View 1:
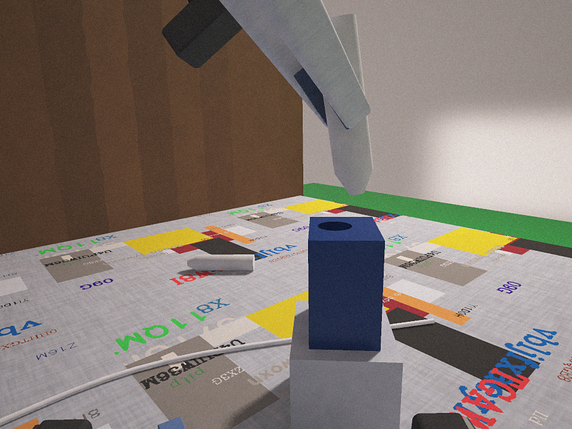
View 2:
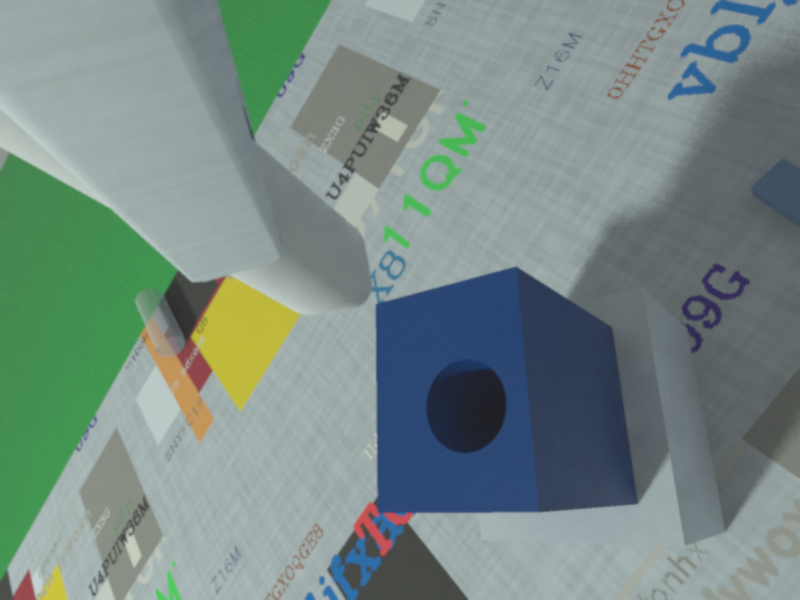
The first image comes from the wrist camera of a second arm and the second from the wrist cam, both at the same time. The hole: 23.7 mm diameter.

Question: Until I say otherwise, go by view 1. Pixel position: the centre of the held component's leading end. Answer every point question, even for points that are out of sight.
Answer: (356, 192)

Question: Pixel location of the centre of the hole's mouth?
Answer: (334, 225)

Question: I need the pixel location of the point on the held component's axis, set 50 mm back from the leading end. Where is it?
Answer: (345, 109)

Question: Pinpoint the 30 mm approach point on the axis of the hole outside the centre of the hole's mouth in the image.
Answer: (335, 182)

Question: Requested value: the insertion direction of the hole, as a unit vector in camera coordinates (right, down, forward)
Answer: [0.02, 0.97, 0.24]

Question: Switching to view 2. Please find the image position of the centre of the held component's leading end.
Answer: (355, 290)

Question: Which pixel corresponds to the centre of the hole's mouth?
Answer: (464, 405)

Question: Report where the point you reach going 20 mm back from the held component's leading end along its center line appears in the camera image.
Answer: (305, 255)

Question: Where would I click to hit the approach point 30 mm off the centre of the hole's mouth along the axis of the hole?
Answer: (391, 390)

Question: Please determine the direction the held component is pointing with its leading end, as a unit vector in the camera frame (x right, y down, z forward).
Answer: [0.47, 0.36, 0.80]

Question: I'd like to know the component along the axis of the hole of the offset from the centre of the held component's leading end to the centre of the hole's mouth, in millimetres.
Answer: 28.4 mm

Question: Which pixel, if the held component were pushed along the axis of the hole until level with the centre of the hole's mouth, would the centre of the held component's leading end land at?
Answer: (422, 316)

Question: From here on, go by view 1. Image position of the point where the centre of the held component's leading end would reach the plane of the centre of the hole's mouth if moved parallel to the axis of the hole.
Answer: (355, 237)

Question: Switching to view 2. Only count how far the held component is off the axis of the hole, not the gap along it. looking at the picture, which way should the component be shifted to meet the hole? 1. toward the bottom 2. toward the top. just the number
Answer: 1

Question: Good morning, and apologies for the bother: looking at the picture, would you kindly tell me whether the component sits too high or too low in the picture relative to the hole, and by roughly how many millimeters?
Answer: Too high, by 19.4 mm

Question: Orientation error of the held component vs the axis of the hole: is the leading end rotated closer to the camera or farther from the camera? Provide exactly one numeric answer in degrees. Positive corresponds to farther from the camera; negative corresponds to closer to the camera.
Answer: +6.1

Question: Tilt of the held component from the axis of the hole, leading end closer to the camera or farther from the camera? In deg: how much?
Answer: farther, 6.1°

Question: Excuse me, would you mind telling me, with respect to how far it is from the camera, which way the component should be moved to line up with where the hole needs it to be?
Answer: Nearer the camera

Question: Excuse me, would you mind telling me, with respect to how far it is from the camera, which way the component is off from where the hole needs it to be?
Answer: Too far from the camera

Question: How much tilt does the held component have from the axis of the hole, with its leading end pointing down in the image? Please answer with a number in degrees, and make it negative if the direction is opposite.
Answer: +8.5

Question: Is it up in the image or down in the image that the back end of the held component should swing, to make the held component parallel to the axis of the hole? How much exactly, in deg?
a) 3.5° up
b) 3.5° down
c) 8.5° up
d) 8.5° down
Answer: d

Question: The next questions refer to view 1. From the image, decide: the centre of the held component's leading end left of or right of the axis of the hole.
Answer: right

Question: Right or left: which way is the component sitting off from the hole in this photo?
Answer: right

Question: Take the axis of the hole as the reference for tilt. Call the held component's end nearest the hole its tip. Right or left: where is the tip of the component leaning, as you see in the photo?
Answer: right

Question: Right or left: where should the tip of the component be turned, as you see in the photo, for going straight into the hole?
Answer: left
